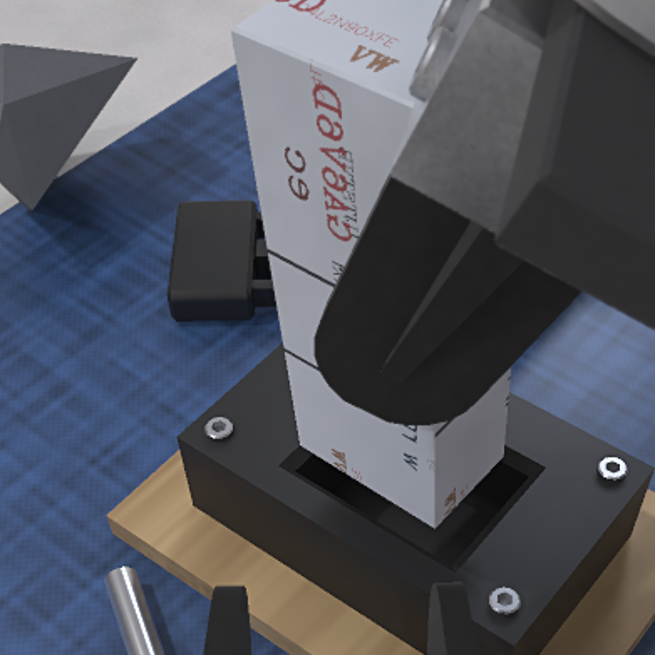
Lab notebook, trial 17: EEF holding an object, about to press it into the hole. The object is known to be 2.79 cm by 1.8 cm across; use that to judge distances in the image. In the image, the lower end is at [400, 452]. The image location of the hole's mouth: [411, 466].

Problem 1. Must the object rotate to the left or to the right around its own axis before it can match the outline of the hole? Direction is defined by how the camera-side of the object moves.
Right
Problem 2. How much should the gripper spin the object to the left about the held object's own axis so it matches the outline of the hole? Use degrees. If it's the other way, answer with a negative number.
-2
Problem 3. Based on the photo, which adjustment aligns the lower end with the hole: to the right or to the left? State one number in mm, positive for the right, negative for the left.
2.0
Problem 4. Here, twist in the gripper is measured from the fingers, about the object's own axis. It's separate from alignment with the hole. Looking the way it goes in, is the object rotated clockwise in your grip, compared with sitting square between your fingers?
Yes
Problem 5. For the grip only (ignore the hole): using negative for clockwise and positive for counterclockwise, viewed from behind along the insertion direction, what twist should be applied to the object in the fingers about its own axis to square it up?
27°
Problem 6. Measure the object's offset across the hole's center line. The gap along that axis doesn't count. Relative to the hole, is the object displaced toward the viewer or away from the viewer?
Toward the viewer
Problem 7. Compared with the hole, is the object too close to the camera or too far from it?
Too close
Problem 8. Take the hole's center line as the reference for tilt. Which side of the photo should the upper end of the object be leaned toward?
The right.
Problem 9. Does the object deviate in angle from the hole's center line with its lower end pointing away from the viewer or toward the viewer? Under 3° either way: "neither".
neither
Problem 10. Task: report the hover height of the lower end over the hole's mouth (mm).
11.2
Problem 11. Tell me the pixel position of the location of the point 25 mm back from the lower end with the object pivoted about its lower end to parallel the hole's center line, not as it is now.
[404, 337]
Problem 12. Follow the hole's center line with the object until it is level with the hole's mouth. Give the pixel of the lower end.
[399, 494]
